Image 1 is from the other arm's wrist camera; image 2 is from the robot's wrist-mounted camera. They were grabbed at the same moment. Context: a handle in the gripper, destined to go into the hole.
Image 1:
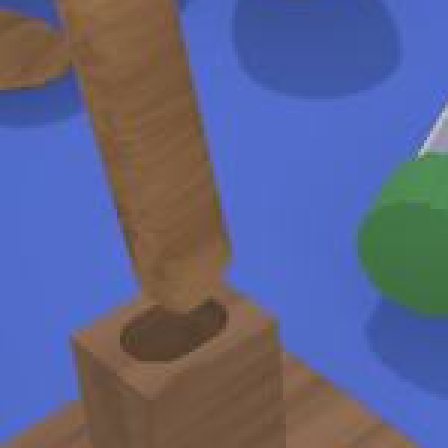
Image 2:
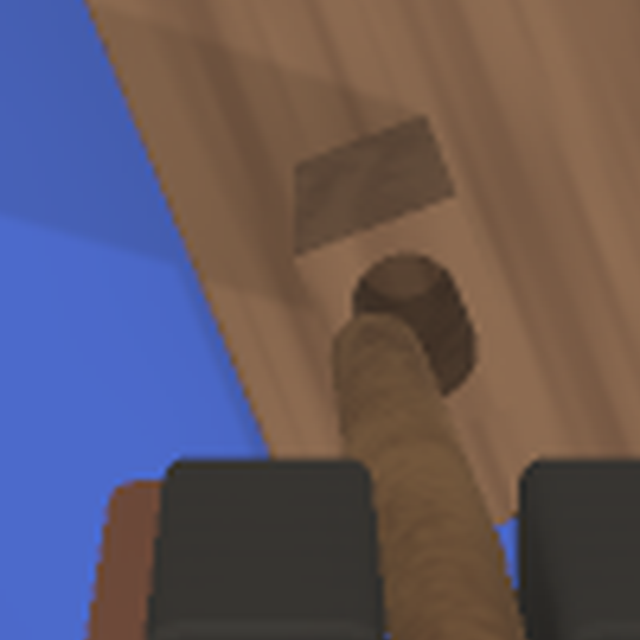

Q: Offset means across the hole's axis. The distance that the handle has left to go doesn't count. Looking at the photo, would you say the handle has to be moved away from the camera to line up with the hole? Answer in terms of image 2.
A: No

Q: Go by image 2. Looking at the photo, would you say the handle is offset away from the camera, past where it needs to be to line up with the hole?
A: Yes

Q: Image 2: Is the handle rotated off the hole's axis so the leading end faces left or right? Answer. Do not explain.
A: left

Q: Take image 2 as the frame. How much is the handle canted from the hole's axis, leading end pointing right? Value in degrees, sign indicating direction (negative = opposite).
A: -2

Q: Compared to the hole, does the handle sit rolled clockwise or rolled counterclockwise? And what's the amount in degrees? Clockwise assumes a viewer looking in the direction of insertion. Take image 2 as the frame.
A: counterclockwise, 2°

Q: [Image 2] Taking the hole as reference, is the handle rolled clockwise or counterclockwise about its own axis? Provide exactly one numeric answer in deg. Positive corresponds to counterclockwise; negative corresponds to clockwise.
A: 2

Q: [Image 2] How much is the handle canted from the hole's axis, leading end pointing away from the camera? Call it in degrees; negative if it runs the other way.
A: 5

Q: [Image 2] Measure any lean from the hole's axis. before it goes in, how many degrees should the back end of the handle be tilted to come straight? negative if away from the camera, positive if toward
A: -5°
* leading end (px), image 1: [191, 293]
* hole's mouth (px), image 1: [174, 327]
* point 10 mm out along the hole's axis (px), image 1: [165, 260]
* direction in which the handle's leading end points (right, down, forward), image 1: [0.07, 0.70, 0.71]
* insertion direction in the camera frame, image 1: [-0.02, 0.72, 0.69]
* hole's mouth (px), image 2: [414, 327]
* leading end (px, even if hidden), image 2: [383, 371]
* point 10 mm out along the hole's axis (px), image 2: [421, 361]
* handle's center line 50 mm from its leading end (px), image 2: [430, 541]
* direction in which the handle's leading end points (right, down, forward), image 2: [0.00, -0.06, 1.00]
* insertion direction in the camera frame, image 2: [0.01, -0.16, 0.99]
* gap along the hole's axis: 6.9 mm
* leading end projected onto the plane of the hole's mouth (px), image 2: [380, 348]
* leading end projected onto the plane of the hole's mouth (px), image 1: [197, 338]

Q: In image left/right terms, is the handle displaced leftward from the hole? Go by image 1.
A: No

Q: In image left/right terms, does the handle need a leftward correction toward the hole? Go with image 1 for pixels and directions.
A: Yes
